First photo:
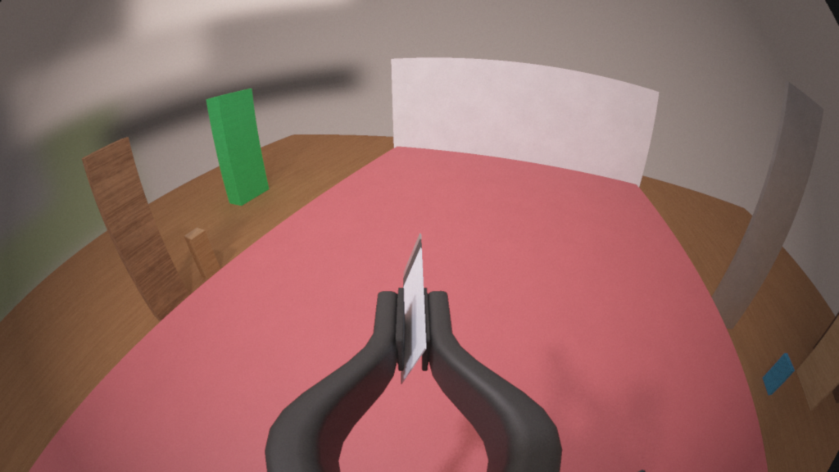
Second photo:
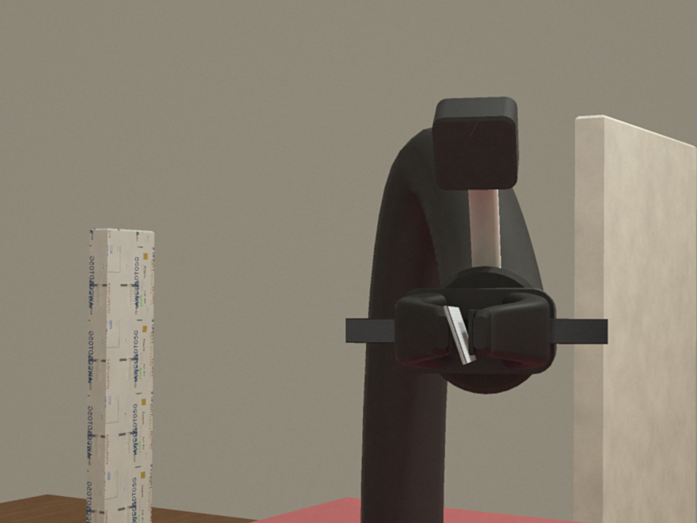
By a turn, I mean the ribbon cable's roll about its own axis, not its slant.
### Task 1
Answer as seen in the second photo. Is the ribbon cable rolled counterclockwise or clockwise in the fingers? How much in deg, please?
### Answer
counterclockwise, 19 degrees
